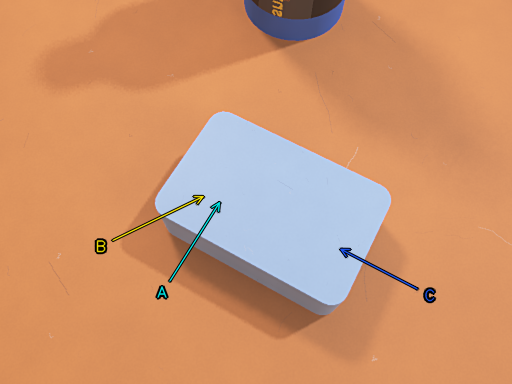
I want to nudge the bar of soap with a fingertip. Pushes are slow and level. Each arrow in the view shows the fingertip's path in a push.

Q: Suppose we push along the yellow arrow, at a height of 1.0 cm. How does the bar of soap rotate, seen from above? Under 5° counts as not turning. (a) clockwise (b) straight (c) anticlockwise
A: a
